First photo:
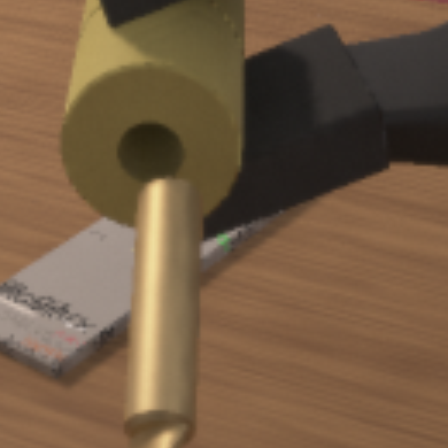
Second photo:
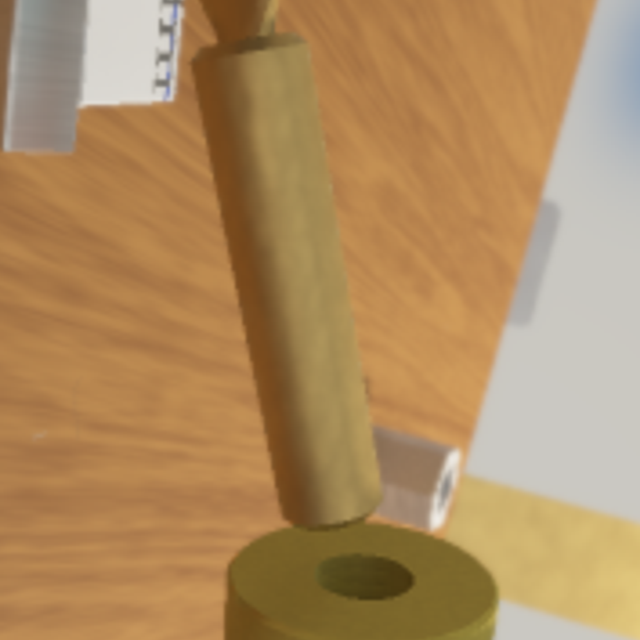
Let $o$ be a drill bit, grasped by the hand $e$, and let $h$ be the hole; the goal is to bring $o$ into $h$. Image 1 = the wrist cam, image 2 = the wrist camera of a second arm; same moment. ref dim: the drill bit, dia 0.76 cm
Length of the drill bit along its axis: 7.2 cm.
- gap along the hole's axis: 6 mm
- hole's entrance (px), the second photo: (364, 576)
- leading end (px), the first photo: (170, 197)
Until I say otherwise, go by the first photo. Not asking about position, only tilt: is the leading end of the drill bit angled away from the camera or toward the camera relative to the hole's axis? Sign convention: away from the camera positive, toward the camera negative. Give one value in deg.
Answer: -14.2
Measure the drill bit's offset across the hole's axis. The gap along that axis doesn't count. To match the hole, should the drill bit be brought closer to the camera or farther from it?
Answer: Closer
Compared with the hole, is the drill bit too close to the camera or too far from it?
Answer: Too far
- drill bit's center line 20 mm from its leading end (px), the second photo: (283, 238)
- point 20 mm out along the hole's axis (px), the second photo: (386, 322)
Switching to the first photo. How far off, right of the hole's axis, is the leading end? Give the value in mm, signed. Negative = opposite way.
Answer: 3
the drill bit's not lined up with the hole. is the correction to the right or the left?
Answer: to the left
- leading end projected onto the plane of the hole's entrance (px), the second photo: (328, 584)
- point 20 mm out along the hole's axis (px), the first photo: (140, 256)
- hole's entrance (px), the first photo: (150, 153)
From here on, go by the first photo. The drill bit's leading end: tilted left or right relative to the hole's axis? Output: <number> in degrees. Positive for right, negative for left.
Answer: -1.7
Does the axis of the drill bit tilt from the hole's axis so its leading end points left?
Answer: yes
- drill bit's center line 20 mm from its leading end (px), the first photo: (163, 339)
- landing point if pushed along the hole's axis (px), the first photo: (173, 169)
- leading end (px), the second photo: (333, 515)
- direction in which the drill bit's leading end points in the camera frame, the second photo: [0.15, 0.89, 0.42]
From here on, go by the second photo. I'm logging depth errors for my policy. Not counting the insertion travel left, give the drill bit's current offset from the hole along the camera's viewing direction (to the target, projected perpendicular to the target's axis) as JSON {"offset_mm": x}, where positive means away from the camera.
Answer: {"offset_mm": -2}
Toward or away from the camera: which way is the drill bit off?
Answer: Toward the camera
